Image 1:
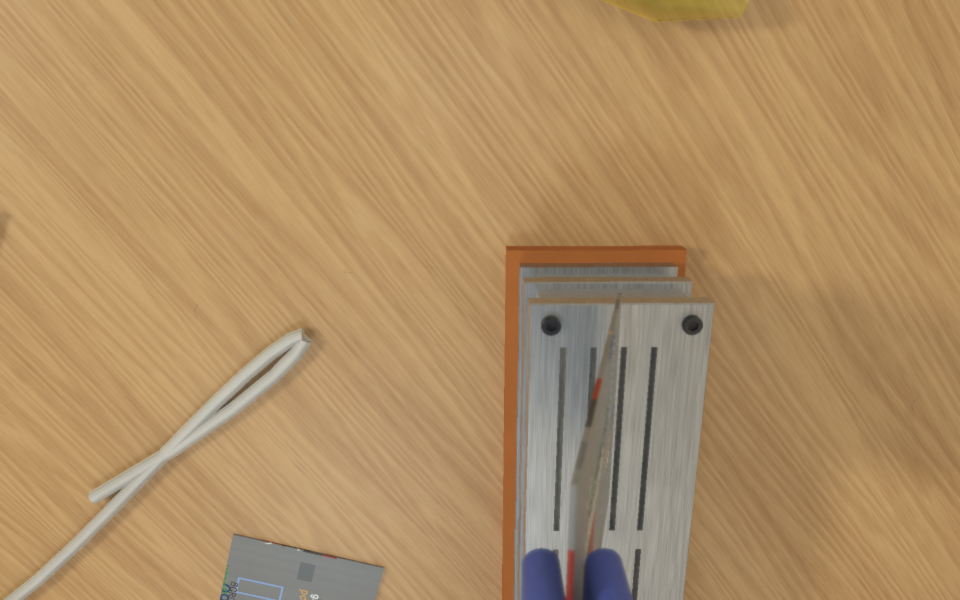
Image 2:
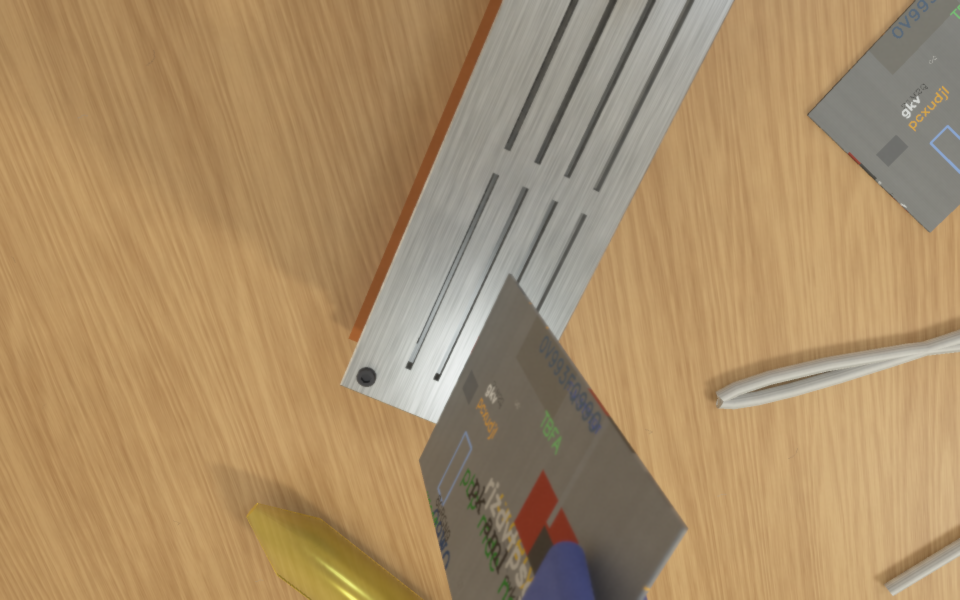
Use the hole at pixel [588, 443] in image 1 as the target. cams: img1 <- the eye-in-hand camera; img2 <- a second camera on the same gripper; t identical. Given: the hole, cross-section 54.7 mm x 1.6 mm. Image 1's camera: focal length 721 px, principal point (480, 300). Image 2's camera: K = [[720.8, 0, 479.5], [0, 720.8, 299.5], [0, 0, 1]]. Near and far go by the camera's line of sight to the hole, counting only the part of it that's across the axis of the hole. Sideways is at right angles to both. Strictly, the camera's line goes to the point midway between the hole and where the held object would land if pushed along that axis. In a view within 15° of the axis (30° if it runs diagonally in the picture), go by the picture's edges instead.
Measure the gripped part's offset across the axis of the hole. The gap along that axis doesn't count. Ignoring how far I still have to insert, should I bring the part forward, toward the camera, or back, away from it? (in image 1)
I should bring it back.

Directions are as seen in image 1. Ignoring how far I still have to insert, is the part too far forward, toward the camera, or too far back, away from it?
It's too far forward.

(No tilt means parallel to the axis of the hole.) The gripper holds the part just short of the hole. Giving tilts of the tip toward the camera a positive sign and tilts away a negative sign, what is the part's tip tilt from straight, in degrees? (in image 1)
-6°

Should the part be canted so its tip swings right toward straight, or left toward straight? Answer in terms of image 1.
Left

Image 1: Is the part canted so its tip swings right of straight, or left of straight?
Right

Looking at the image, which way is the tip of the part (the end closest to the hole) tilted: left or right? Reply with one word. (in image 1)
right

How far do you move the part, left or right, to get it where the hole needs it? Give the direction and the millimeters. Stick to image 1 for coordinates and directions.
9.8 mm left

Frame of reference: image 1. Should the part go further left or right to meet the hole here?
left
